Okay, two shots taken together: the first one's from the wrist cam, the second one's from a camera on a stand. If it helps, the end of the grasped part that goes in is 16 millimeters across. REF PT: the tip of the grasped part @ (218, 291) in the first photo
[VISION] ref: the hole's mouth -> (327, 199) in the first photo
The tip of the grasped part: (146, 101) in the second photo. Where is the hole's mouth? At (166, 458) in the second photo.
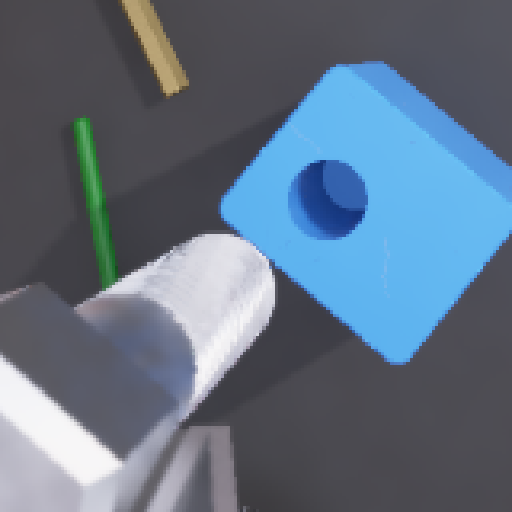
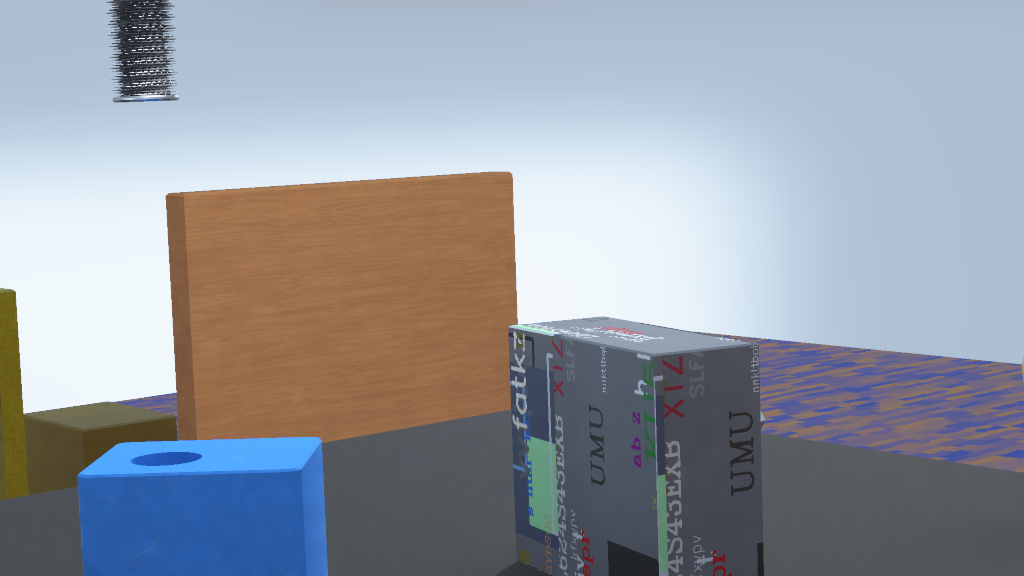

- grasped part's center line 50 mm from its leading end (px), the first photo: (62, 421)
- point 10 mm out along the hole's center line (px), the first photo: (319, 206)
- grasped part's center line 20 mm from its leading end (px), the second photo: (141, 14)
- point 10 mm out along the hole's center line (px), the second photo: (164, 417)
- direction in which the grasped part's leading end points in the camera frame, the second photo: [0.04, 0.99, 0.10]
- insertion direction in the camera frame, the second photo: [0.04, 0.99, 0.10]
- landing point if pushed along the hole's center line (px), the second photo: (166, 458)
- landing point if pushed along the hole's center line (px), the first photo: (327, 200)
